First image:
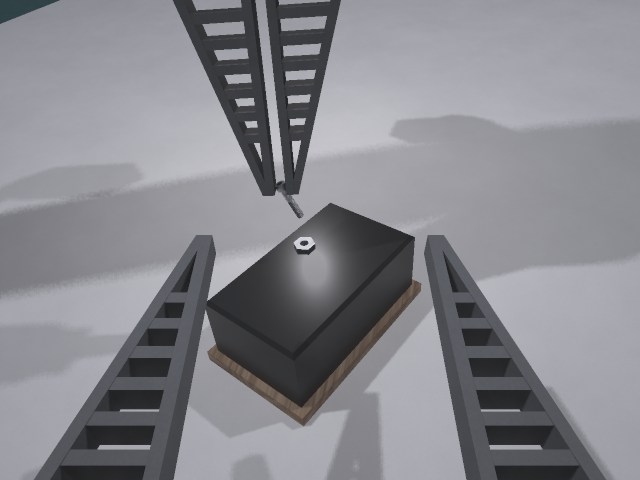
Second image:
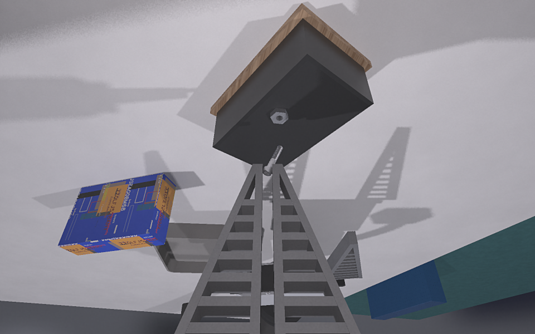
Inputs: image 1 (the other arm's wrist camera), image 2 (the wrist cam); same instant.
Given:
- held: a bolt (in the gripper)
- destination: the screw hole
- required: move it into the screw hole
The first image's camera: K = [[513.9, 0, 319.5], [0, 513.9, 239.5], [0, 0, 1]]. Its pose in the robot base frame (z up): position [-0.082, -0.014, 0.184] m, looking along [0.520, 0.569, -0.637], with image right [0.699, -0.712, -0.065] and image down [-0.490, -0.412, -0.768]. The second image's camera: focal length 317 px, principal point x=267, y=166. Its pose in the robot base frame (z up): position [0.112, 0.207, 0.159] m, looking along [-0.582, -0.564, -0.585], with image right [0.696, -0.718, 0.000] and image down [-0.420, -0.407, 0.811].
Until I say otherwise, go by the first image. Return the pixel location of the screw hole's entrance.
x=304, y=243
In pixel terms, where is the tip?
x=300, y=216
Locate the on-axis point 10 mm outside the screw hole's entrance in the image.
x=302, y=225
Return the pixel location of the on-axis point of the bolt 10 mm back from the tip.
x=289, y=198
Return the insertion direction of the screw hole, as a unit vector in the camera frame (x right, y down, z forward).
[0.06, 0.77, 0.64]
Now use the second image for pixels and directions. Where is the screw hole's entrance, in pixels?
x=279, y=118
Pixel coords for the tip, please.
x=280, y=147
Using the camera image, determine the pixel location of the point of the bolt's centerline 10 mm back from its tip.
x=272, y=161
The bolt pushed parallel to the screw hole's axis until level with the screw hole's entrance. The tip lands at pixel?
x=279, y=122
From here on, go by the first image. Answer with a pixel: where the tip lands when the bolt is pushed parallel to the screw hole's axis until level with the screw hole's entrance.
x=304, y=247
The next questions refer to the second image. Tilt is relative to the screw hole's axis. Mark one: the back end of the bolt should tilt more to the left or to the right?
right
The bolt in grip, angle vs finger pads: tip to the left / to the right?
right
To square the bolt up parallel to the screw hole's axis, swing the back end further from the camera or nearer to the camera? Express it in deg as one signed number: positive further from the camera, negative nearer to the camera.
2
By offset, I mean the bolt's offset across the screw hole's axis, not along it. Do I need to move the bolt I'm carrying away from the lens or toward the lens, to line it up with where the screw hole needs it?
I need to move it toward the lens.
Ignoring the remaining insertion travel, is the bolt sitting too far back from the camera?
Yes.
